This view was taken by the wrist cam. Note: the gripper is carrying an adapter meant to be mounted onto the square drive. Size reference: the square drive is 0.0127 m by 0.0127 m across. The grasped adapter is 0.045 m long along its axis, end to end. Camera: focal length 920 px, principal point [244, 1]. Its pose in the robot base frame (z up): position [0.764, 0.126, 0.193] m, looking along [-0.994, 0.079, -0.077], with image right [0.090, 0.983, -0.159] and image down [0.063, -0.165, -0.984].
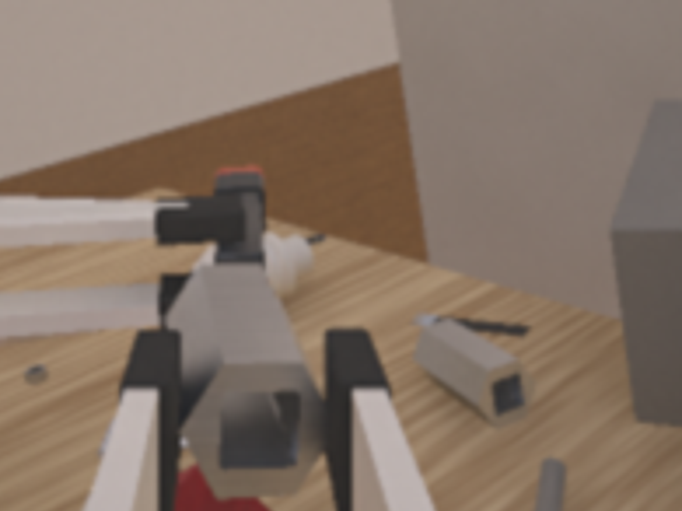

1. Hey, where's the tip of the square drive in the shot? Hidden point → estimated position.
[240, 280]

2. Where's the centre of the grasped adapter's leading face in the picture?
[227, 316]

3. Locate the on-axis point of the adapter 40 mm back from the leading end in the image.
[255, 414]

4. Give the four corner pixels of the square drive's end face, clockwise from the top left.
[217, 258], [261, 256], [264, 301], [219, 303]

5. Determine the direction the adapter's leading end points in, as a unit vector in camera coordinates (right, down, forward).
[-0.13, -0.08, 0.99]

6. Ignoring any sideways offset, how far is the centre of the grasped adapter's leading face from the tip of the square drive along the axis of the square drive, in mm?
Unclear at this size: roughly 22 to 46 mm. A closer look would settle it.

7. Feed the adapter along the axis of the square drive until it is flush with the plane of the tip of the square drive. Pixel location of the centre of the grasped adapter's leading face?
[229, 275]

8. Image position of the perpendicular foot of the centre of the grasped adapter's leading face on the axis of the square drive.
[240, 321]

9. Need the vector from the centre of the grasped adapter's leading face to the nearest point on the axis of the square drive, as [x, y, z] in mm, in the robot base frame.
[0.3, 2.5, -1.5]

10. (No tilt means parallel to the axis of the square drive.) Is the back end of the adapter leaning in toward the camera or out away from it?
away

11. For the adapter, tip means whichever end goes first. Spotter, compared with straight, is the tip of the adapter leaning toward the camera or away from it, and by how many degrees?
Toward the camera, 5°

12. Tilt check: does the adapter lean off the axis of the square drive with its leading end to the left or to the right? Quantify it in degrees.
left, 7°

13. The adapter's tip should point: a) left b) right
b

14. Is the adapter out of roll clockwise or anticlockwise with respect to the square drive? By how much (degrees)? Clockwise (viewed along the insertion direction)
clockwise, 5°

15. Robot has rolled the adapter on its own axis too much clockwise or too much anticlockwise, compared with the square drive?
clockwise

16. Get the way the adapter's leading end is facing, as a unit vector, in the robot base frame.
[-1.00, -0.04, 0.02]

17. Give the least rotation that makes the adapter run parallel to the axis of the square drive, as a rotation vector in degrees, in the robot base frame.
[0, -6, -6]

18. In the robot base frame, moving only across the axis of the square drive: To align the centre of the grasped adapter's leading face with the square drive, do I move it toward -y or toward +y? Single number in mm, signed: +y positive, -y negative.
3
